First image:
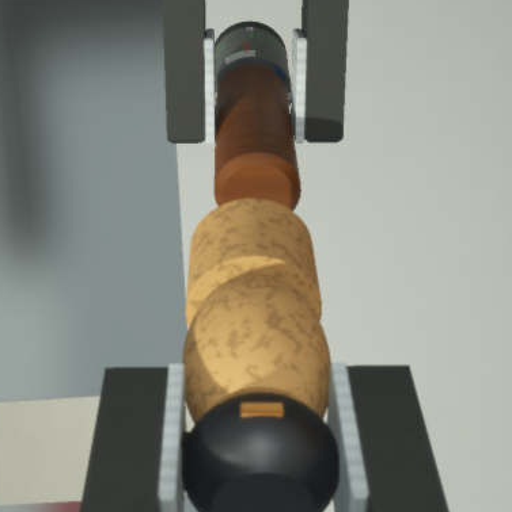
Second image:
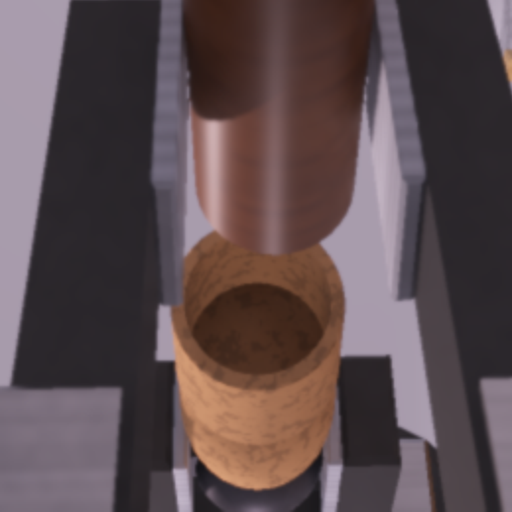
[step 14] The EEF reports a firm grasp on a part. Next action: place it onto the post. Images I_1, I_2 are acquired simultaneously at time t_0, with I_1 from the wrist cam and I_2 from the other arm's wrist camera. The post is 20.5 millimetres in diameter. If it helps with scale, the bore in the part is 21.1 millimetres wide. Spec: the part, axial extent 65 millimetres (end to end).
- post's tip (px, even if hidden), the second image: x=274, y=186
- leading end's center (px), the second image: x=257, y=299
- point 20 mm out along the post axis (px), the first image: x=260, y=242
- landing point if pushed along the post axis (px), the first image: x=248, y=185
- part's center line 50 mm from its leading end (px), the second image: x=257, y=429
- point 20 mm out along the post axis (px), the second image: x=273, y=258
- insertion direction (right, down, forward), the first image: [-0.02, -0.53, 0.85]
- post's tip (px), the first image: x=257, y=195
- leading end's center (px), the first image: x=251, y=250
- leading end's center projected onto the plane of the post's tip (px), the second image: x=257, y=206
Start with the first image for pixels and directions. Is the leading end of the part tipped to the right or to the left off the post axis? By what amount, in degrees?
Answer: 0.0 degrees
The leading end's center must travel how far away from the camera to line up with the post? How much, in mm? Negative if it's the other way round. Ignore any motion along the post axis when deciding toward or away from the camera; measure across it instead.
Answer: 2.8
